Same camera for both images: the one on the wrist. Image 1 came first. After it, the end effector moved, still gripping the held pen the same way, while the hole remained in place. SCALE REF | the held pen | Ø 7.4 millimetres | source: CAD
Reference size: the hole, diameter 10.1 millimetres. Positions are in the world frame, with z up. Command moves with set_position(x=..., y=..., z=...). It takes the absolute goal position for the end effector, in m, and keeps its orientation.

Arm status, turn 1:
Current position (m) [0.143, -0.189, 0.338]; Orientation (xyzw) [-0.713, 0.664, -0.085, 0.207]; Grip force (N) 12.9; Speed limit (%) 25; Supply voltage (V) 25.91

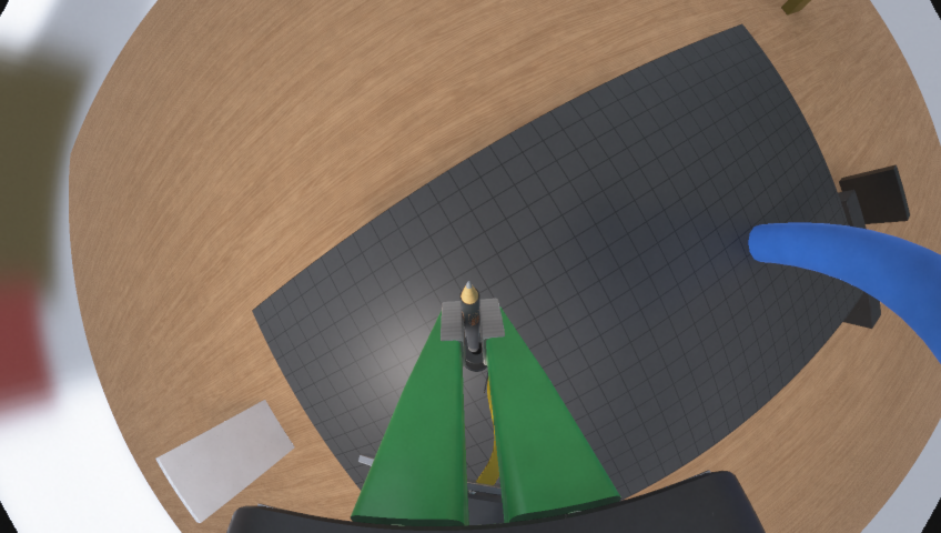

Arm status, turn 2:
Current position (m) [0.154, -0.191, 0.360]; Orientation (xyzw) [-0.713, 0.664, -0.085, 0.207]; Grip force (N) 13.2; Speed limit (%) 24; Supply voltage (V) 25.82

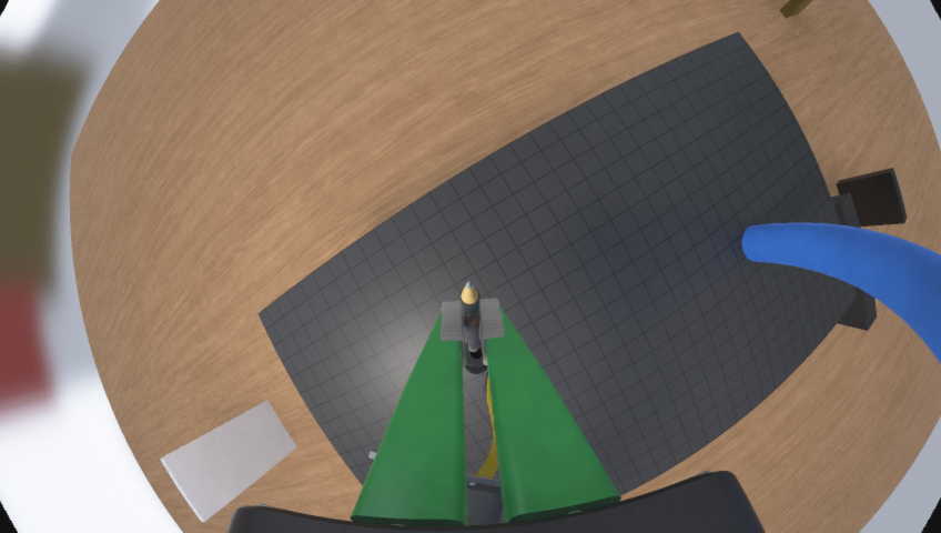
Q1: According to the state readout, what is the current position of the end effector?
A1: [0.154, -0.191, 0.360]

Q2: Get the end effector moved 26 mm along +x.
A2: set_position(x=0.180, y=-0.191, z=0.360)
